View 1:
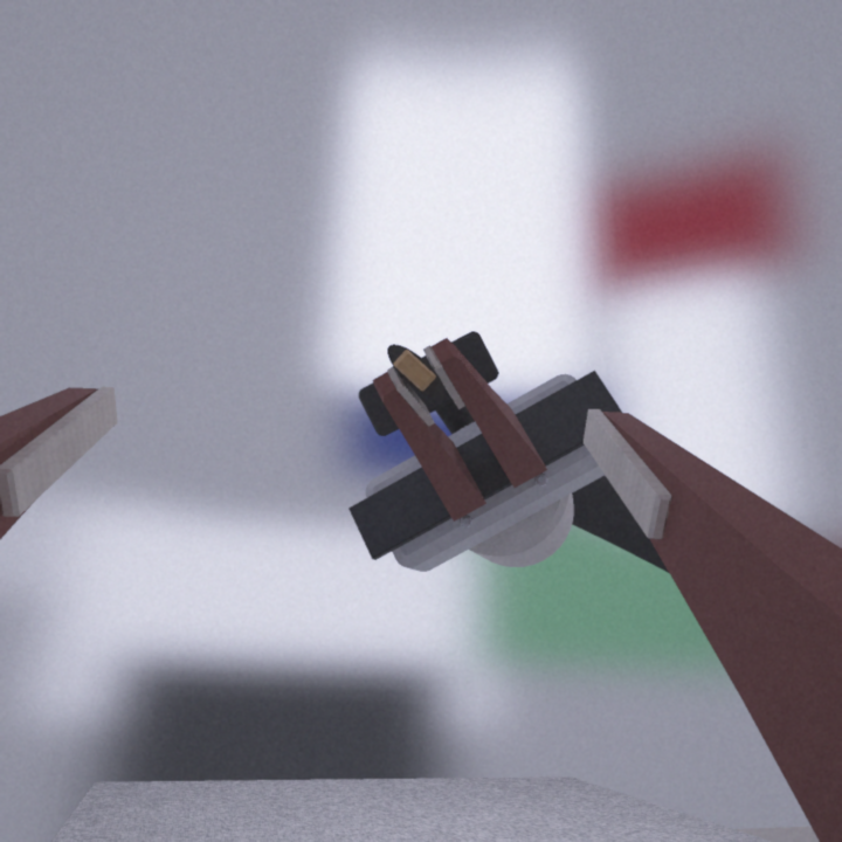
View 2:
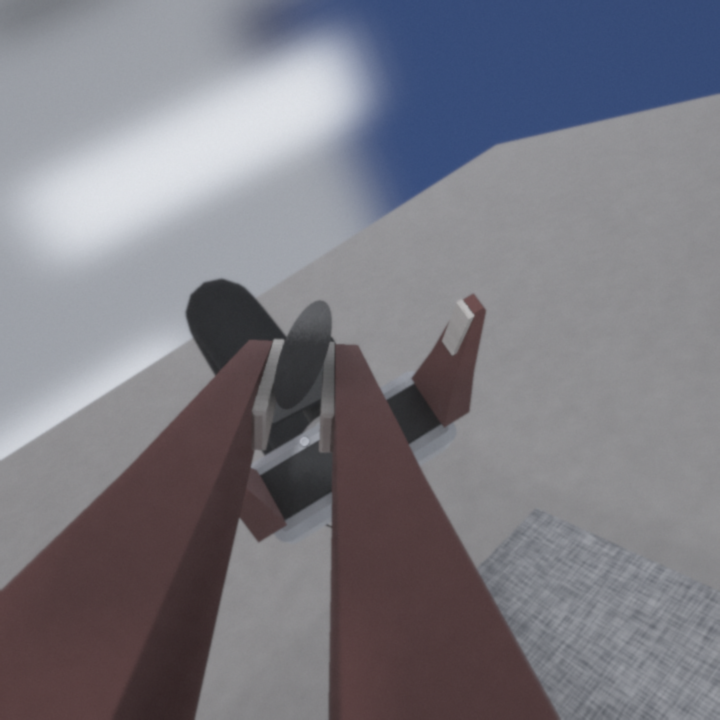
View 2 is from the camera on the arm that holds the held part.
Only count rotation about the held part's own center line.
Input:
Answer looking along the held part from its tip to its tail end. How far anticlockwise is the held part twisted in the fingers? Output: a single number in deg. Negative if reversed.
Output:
17.8

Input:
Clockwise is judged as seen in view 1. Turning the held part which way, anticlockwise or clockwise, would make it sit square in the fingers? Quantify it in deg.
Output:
Clockwise, 17.8°
